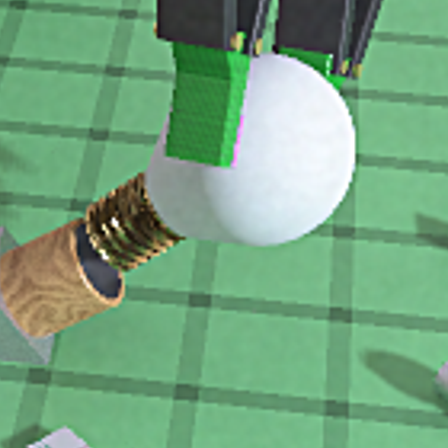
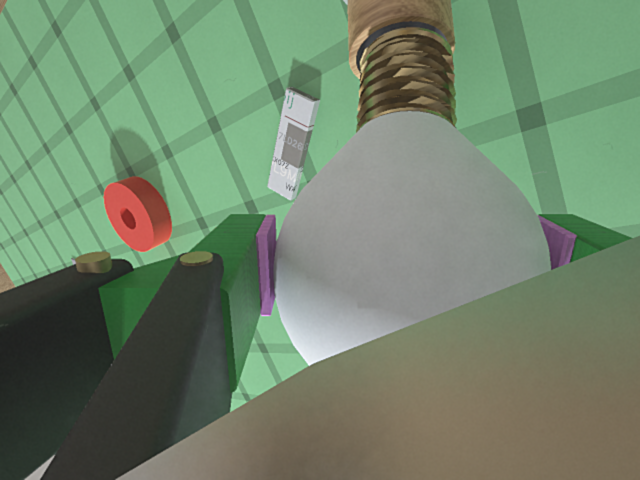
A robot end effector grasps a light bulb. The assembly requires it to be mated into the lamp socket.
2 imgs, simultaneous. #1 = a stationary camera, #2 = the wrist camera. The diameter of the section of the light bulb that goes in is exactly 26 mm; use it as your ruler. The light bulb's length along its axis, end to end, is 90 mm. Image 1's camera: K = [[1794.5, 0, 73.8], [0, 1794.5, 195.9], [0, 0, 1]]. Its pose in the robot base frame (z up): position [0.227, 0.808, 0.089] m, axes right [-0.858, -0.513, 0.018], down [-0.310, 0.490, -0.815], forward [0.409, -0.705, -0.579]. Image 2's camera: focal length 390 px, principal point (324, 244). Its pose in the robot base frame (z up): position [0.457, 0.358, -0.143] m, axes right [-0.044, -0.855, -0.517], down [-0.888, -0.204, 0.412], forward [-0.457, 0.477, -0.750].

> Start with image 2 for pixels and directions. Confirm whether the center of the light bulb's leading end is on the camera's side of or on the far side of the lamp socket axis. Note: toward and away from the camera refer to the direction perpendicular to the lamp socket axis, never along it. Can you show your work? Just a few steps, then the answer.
Image 2: leading end at (406, 63), lamp socket at (400, 57)
Image 1: leading end at (108, 238), lamp socket at (98, 261)
Let g be the gap along the axis, d the offset away from image 2's camera, and s the offset to the right in image 2
s ≈ 1.4 mm
In image 2 it looks 1.7 mm out along the axis: 0.78 g + 0.63 d = 1.7
In image 1 it looks -5.4 mm across the axis (down is positive): 1.0 d - 0.06 s = -5.4
Solving: g = 6.5 mm, d = -5.3 mm
Final answer: Camera's side
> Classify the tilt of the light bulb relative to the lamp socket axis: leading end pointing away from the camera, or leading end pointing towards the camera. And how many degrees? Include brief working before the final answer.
Leading end at (406, 63)
50 mm back along its center line: (403, 230)
If it were straight, that would be at (417, 235)
The difference has a component of 5.1 px towards the camera
At about 1.08 px/mm, that's 5.1 / 1.08 = 4.7 mm
Its rear end leans asin(4.7 / 50) = 5° that way, so its leading end points away from the camera
Final answer: 5 degrees away
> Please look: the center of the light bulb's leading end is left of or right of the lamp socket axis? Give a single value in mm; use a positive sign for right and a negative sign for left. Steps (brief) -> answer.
Leading end at (406, 63), lamp socket at (400, 57)
Gap along the axis ≈ 6.5 mm
Pushed straight in, it lands at (404, 43)
Its miss has a component of 4.8 px right
Scale that way ≈ 3.56 px/mm
Offset = 4.8 / 3.56 = 1.3 mm
Final answer: 1.3
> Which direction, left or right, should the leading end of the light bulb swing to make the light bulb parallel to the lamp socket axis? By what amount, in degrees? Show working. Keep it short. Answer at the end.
Leading end at (406, 63)
50 mm back along its center line: (403, 230)
If it were straight, that would be at (417, 235)
The difference has a component of 13.8 px left
At about 4.2 px/mm, that's 13.8 / 4.2 = 3.3 mm
Its rear end leans asin(3.3 / 50) = 4° that way, so its leading end points right
Final answer: 4 degrees left
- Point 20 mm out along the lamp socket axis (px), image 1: (149, 237)
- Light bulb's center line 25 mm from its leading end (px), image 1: (168, 202)
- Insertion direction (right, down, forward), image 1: [-0.82, 0.39, 0.42]
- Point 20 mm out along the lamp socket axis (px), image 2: (404, 117)
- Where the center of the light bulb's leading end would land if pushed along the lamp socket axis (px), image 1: (92, 245)
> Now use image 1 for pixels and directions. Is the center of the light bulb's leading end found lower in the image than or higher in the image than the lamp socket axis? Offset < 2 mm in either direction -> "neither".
Higher
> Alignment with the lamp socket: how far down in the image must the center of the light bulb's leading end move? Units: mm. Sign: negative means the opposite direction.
5.4
